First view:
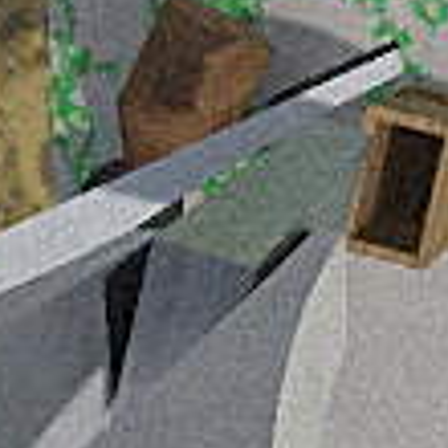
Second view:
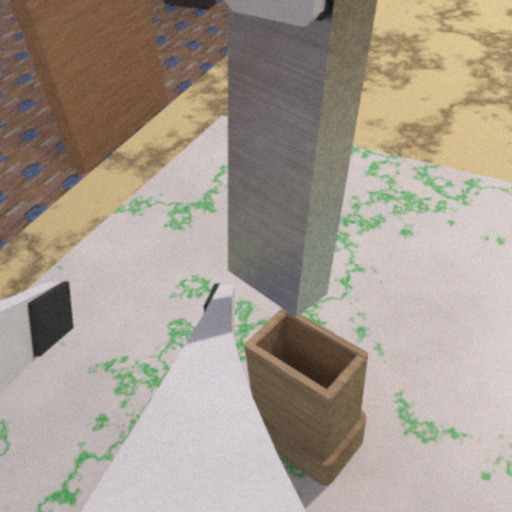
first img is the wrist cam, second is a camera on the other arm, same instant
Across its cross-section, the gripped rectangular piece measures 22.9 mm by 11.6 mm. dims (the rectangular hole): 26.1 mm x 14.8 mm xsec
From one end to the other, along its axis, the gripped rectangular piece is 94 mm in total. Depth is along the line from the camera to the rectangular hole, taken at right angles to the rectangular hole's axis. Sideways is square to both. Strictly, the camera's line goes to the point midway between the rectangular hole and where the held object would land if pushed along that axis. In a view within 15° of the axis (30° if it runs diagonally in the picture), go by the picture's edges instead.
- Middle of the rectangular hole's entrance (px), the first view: (395, 188)
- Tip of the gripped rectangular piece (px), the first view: (326, 183)
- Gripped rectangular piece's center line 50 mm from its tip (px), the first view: (267, 250)
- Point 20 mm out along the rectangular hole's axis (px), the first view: (373, 201)
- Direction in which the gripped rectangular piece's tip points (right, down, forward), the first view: [0.01, -0.28, 0.96]
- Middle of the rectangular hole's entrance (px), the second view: (305, 348)
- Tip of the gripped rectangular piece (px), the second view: (276, 282)
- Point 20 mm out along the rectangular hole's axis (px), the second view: (304, 302)
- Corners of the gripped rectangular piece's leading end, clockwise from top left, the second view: (227, 270), (260, 251), (327, 294), (295, 317)
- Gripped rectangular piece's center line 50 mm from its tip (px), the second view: (293, 79)
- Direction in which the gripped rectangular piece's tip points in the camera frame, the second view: [-0.05, 0.71, 0.70]
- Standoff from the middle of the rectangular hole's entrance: 3.1 cm
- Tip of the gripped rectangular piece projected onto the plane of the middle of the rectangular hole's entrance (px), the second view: (281, 358)
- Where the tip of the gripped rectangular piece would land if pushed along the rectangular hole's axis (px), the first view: (368, 165)

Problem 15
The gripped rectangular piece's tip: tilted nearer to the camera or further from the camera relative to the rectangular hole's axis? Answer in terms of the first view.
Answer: Further

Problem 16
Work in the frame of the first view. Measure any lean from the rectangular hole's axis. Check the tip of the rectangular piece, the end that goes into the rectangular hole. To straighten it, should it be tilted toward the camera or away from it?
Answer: Toward the camera

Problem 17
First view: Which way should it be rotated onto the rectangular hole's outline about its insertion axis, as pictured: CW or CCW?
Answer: CCW

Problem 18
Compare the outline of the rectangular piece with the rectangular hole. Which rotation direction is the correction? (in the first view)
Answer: Counterclockwise

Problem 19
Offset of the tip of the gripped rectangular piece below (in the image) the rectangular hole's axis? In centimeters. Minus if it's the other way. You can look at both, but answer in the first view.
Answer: -0.7

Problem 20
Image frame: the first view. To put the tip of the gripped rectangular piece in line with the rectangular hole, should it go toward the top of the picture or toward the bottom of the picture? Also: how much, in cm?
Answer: Down, 0.7 cm

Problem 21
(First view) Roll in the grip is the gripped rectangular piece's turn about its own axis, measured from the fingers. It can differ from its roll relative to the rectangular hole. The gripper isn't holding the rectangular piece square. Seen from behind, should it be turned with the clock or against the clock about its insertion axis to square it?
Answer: It should be turned against the clock.

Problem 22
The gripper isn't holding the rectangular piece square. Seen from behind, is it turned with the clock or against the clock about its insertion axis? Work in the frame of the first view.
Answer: It's turned with the clock.

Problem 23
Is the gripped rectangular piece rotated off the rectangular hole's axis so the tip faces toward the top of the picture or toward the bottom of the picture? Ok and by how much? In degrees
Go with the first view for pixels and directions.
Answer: Up, 6°

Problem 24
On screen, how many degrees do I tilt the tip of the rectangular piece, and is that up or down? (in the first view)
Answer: 6°, down

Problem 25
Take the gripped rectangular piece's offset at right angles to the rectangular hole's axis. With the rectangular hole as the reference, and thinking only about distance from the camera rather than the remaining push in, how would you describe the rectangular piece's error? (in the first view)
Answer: Further from the camera than the target

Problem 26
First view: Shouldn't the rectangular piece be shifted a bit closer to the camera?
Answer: Yes

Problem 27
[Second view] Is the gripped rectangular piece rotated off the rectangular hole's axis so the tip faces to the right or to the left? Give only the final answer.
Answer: Left

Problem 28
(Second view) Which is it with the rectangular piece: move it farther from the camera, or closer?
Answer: Move it farther from the camera, 3 mm.
